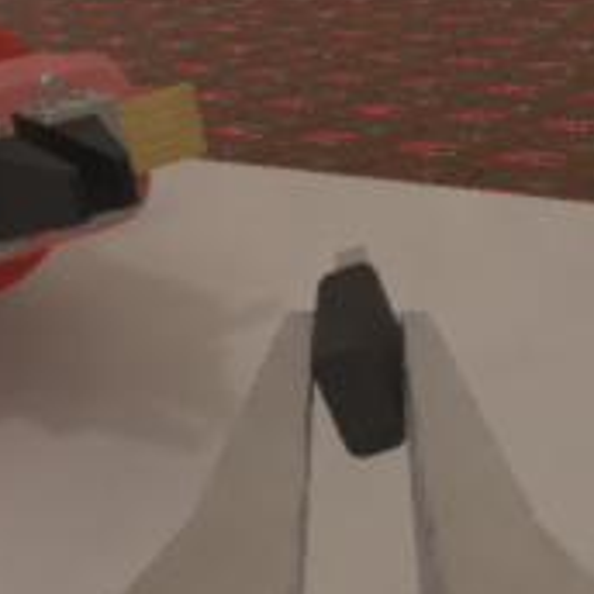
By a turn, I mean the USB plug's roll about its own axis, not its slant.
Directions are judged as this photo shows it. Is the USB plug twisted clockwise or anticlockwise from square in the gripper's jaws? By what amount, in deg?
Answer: anticlockwise, 21.5°

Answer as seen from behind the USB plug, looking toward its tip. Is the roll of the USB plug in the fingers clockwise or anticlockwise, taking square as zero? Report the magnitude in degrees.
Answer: anticlockwise, 21.5°

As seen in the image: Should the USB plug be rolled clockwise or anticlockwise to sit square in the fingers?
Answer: clockwise
